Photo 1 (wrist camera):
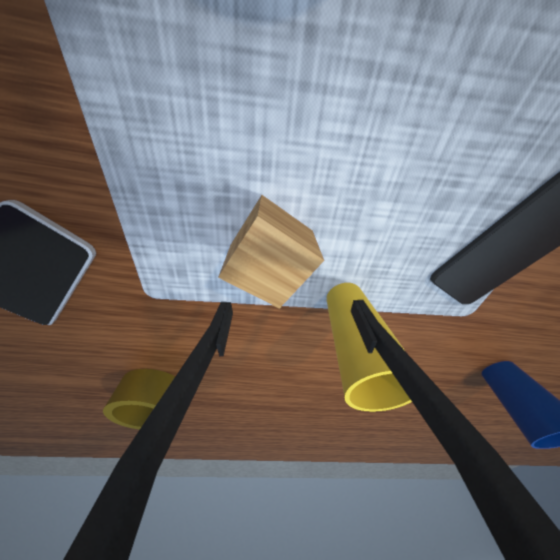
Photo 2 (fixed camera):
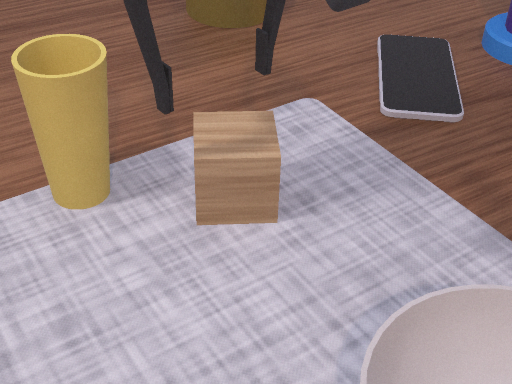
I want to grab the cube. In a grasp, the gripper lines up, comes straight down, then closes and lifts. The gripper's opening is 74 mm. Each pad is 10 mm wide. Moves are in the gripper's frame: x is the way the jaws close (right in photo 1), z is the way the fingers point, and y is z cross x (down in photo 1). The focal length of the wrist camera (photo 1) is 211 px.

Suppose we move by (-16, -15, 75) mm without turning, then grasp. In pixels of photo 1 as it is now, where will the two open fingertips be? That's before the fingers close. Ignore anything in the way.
(225, 236) and (310, 235)

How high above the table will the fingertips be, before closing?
23 mm

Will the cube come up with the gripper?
No.

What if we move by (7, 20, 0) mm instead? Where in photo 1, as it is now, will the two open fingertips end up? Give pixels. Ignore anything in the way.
(246, 329) and (355, 327)

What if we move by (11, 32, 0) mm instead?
(253, 340) and (357, 338)
